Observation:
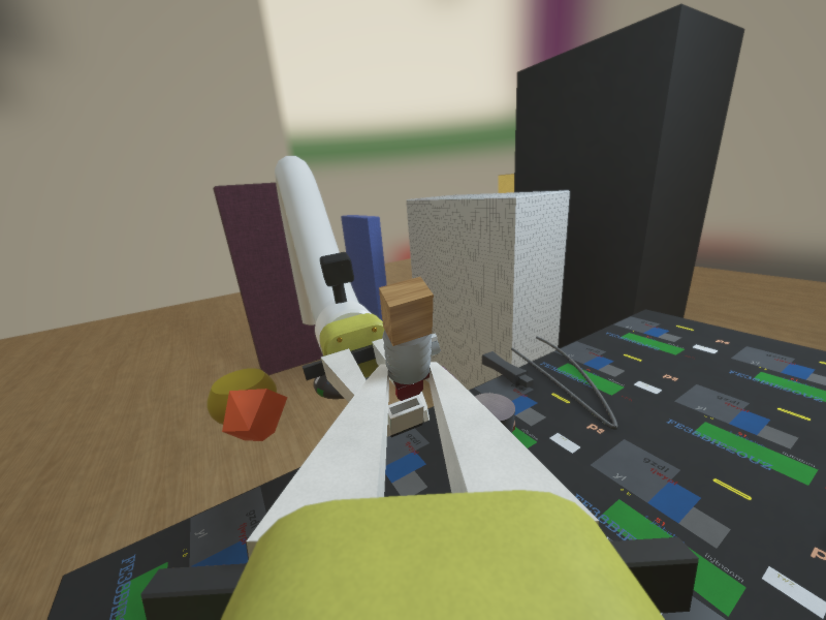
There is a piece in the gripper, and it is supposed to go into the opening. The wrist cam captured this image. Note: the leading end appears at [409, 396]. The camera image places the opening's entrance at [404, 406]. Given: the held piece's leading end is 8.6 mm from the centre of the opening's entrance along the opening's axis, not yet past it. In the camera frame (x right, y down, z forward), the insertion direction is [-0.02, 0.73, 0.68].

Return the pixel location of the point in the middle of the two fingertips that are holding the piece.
[408, 370]

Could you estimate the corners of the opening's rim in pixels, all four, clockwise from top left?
[389, 407], [416, 397], [420, 404], [392, 415]

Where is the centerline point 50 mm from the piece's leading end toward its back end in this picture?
[407, 340]

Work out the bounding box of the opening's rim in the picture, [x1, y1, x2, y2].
[389, 397, 420, 415]

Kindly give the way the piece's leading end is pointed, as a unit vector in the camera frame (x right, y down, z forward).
[0.01, 0.73, 0.68]

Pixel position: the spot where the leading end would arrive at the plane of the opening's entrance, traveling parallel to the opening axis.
[409, 403]

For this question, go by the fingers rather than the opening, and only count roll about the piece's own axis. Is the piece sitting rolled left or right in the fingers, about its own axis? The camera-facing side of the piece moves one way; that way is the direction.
Right

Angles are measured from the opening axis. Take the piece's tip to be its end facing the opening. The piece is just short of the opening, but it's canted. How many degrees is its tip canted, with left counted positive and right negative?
-2.0°

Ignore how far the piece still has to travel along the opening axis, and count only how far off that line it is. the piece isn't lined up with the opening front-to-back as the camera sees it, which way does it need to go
forward, toward the camera

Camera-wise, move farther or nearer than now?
Nearer

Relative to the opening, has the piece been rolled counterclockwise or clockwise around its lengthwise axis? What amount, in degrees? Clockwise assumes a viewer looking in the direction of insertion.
Clockwise, 1.1°

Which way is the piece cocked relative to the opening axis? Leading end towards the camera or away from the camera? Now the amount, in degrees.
Towards, 0.3°

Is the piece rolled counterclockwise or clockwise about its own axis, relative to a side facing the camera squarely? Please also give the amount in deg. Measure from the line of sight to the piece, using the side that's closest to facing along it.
Counterclockwise, 20.4°

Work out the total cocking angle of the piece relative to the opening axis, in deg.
2.0°
